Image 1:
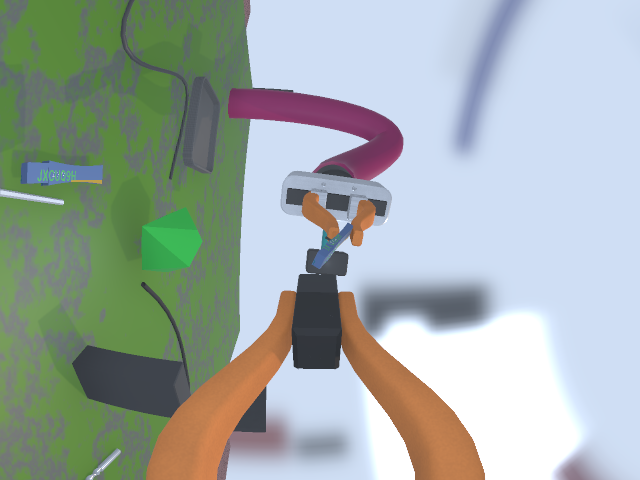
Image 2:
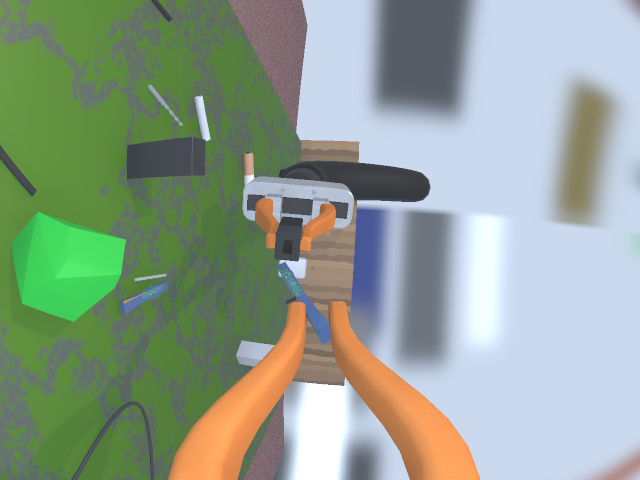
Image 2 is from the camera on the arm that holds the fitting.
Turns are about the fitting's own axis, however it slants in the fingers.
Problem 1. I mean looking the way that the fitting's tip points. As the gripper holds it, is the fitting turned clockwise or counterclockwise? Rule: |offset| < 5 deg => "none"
counterclockwise
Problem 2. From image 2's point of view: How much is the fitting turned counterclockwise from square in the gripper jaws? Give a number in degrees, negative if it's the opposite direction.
18
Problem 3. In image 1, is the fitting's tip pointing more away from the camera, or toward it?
toward
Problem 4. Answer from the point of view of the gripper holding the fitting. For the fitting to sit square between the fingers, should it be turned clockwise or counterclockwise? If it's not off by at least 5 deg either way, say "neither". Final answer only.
clockwise
